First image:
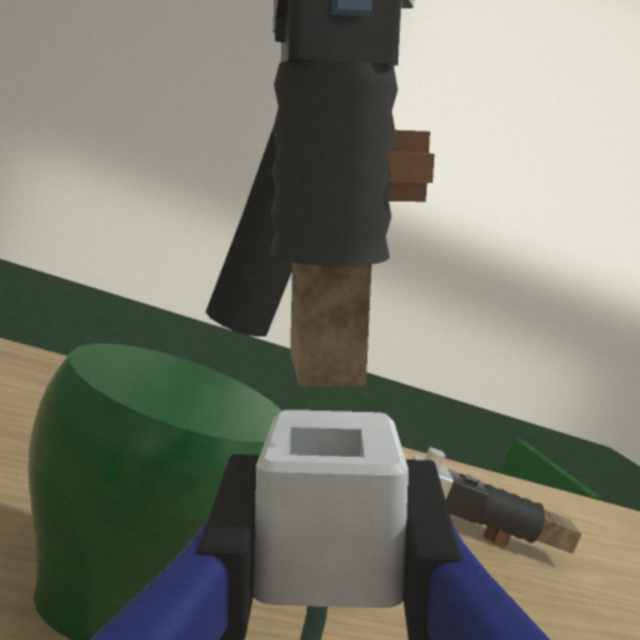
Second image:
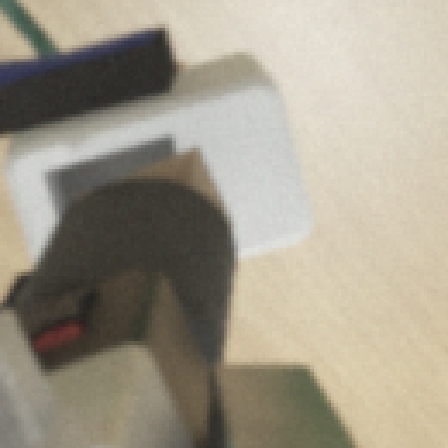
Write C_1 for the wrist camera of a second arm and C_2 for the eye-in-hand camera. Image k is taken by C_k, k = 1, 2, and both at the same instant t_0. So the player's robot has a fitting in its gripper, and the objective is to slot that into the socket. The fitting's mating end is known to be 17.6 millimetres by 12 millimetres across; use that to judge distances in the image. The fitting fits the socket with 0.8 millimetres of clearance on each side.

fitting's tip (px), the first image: (326, 370)
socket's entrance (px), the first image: (325, 441)
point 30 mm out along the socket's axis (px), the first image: (330, 275)
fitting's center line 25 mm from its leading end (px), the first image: (330, 237)
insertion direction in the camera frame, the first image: [-0.03, 1.00, 0.06]
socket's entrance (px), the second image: (120, 197)
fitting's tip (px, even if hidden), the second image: (156, 208)
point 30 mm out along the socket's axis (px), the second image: (127, 258)
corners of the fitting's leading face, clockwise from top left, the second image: (83, 194), (196, 146), (231, 222), (118, 267)
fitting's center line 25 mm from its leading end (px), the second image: (136, 272)
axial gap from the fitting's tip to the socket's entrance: 0.0120 m
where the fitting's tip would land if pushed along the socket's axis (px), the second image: (152, 186)
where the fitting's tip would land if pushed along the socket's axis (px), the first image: (324, 434)
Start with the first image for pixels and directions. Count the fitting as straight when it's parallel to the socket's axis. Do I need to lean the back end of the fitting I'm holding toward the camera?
No.
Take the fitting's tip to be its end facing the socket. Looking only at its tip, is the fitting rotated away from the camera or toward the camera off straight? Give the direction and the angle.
Away from the camera, 9°
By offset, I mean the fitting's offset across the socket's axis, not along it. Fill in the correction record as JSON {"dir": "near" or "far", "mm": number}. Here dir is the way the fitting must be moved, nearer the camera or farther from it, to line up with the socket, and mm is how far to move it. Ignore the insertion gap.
{"dir": "near", "mm": 4.8}
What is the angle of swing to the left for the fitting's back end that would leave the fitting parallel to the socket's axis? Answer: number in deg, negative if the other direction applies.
0
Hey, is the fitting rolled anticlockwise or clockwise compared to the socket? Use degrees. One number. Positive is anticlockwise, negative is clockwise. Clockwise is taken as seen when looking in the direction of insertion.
9
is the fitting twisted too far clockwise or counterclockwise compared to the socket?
counterclockwise
